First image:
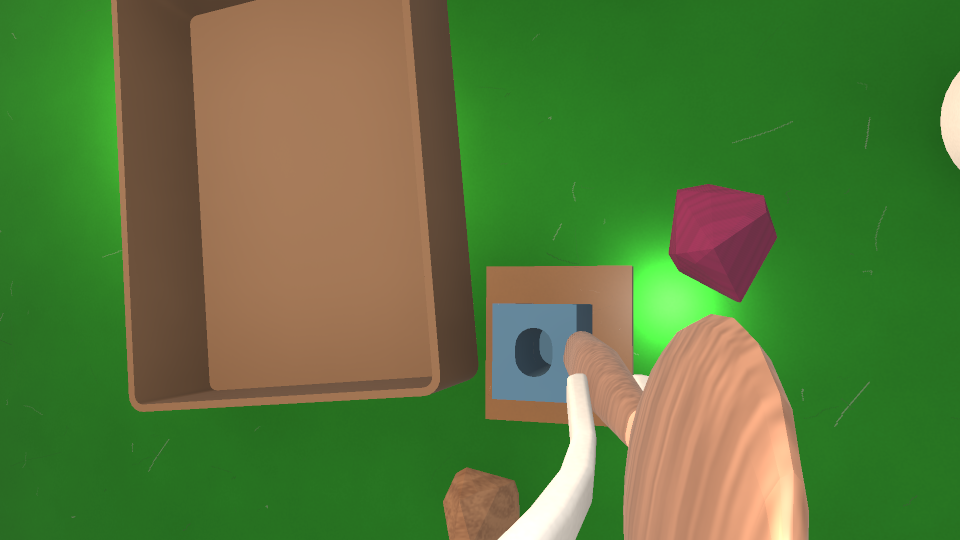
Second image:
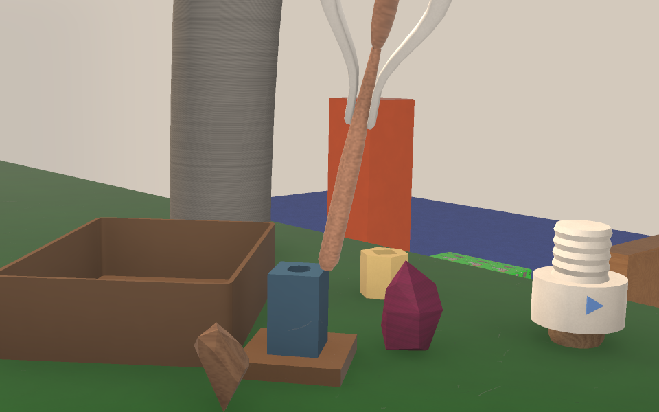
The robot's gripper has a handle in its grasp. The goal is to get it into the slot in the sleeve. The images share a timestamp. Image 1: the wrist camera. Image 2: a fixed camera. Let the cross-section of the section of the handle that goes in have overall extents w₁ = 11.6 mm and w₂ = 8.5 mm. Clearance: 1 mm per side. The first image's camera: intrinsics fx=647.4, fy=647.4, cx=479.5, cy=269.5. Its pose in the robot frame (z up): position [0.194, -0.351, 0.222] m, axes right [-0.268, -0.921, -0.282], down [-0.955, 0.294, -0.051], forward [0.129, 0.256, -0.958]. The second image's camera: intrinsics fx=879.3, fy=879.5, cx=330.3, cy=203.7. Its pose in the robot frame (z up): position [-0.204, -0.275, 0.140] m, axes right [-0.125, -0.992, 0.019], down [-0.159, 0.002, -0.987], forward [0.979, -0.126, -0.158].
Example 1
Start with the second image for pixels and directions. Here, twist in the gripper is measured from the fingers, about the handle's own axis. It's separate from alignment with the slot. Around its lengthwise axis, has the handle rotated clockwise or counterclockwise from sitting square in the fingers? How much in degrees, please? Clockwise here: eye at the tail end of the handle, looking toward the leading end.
Clockwise, 12°
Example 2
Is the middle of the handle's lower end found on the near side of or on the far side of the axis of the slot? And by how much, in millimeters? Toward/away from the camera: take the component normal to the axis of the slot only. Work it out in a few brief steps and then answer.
The second image: leading end at (326, 268), slot at (299, 268)
The first image: leading end at (579, 351), slot at (533, 352)
Let g be the gap along the axis, d the offset away from the second image's camera, and s the offset to the right in the second image
s ≈ 12.7 mm
In the second image it looks 0.2 mm out along the axis: 0.97 g + 0.23 d = 0.2
In the first image it looks 3.9 mm across the axis (down is positive): -0.98 d + 0.17 s = 3.9
Solving: g = 0.6 mm, d = -1.8 mm
=> Near side, 1.8 mm
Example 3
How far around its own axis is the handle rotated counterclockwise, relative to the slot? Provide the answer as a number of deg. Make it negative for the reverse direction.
-12
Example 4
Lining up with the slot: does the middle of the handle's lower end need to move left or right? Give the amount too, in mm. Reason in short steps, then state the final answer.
Leading end at (326, 268), slot at (299, 268)
Gap along the axis ≈ 0.7 mm
Pushed straight in, it lands at (326, 270)
Its miss has a component of 27.4 px right
Scale that way ≈ 2.16 px/mm
Offset = 27.4 / 2.16 = 12.7 mm
=> Left, 12.7 mm
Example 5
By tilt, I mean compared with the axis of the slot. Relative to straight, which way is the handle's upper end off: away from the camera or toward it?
Its upper end is off toward the camera.
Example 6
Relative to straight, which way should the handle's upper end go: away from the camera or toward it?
Its upper end should go away from the camera.
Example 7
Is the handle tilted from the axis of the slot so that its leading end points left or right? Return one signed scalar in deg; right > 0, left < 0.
-11
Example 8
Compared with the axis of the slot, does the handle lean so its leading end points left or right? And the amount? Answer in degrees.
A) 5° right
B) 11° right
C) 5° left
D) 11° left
D
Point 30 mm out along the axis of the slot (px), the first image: (507, 361)
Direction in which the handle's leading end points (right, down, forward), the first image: [0.08, 0.04, 1.00]
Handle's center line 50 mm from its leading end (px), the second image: (350, 164)
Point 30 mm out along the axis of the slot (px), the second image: (300, 204)
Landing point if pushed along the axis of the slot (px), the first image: (580, 351)
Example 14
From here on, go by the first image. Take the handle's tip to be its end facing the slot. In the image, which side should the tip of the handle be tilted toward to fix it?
Right
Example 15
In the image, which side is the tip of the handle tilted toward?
Left
